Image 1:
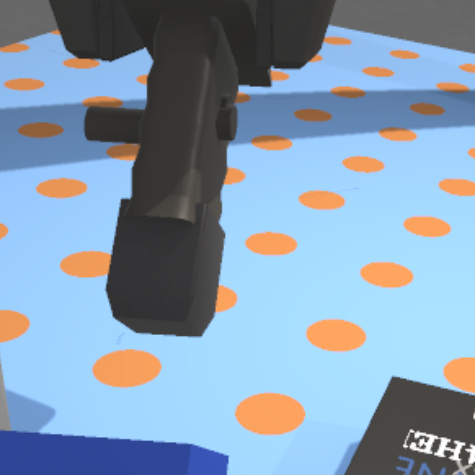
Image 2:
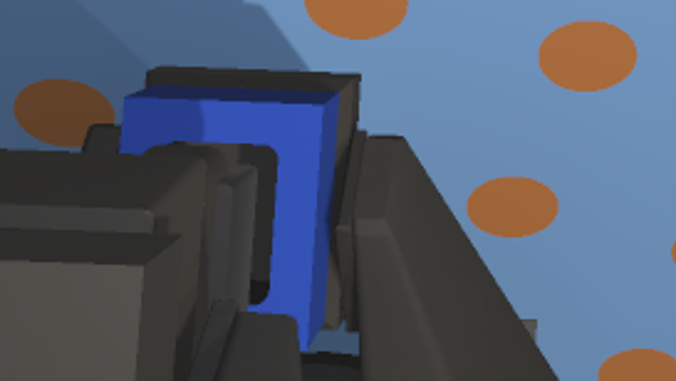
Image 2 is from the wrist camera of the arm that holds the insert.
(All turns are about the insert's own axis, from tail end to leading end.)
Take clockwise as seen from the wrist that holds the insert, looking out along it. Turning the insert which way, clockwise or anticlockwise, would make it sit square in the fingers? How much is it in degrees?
clockwise, 2°

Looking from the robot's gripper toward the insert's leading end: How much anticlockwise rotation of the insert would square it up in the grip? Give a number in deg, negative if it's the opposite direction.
-2

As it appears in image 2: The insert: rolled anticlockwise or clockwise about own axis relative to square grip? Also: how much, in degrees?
anticlockwise, 2°

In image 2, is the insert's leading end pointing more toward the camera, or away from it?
away
